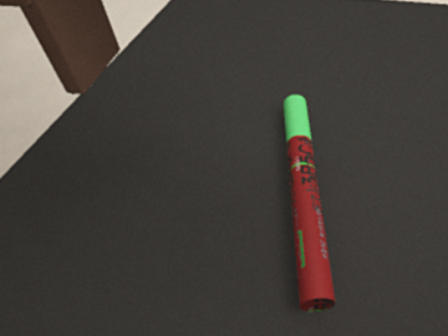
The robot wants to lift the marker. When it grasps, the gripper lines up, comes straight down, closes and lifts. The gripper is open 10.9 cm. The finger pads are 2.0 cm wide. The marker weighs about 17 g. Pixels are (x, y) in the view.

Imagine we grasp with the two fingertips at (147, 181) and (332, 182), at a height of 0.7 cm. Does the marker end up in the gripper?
Yes
